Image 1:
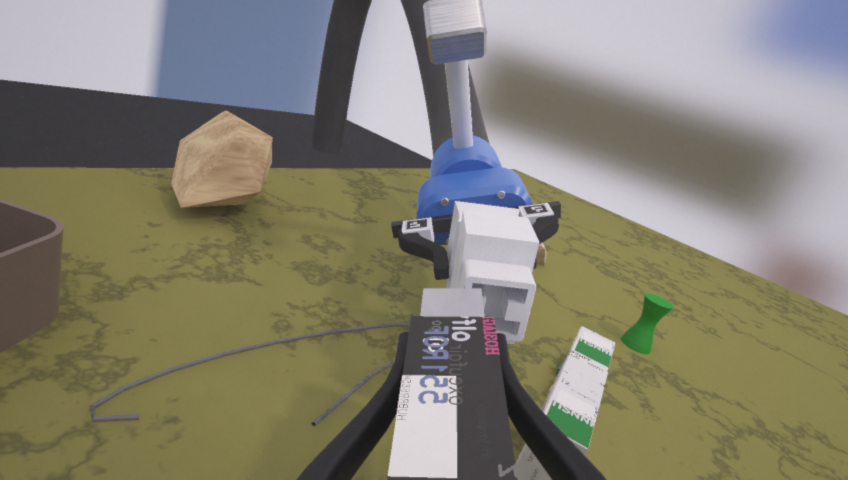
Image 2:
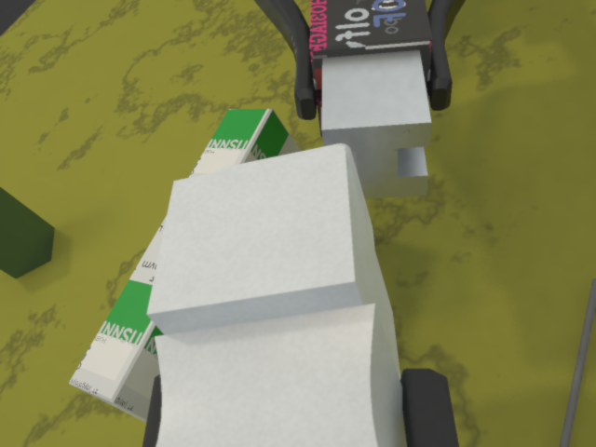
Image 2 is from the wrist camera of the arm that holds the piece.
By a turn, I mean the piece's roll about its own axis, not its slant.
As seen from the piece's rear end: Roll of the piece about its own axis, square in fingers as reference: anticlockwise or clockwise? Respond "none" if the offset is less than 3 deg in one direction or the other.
Anticlockwise
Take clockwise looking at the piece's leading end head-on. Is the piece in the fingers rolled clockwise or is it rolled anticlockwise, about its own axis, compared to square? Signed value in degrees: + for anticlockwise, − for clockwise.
-15
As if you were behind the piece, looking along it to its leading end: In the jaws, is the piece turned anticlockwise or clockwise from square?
Anticlockwise
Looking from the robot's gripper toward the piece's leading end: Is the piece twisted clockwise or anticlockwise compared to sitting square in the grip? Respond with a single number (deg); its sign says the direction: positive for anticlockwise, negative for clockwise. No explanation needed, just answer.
15
